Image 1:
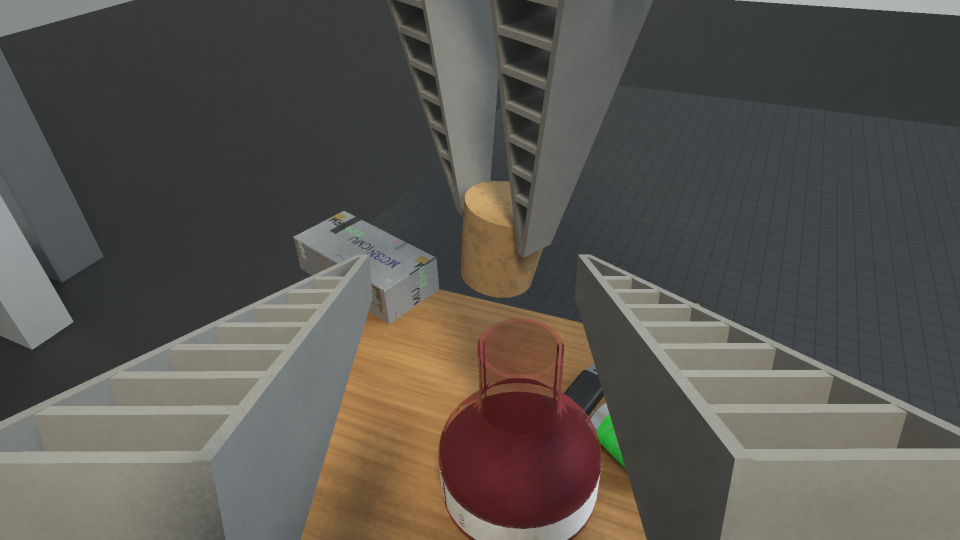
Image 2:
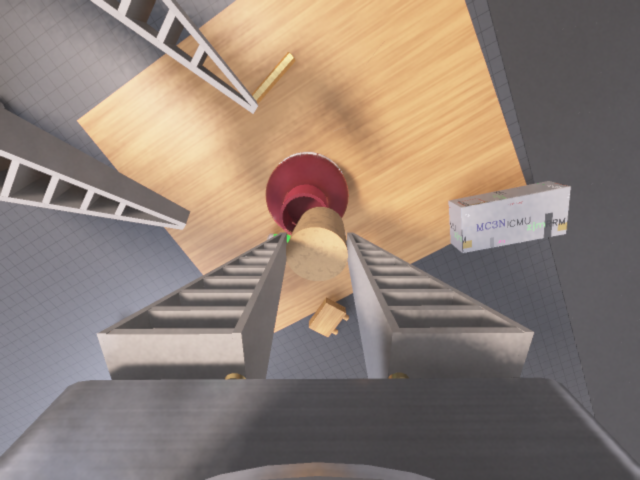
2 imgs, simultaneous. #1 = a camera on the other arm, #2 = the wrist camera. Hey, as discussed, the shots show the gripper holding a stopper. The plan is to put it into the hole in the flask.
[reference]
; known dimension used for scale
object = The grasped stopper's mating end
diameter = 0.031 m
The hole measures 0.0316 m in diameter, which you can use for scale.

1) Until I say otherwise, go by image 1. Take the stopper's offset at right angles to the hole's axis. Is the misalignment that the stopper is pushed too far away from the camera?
Yes
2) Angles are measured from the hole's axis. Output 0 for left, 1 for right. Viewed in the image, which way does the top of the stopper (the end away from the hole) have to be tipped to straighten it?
0
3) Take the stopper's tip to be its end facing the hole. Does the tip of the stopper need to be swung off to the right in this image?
Yes.
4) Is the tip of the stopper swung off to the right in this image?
No.
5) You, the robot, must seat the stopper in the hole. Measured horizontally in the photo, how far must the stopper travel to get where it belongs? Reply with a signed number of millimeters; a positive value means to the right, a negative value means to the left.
+9.7 mm
